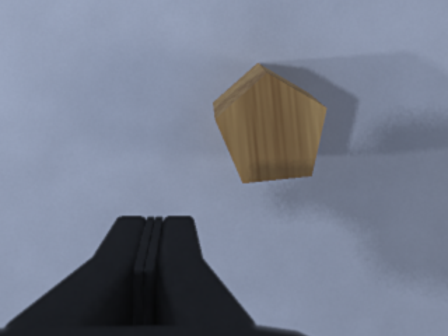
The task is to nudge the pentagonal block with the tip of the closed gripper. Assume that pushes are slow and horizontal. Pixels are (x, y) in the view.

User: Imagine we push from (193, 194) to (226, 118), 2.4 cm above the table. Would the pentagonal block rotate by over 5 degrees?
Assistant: Yes
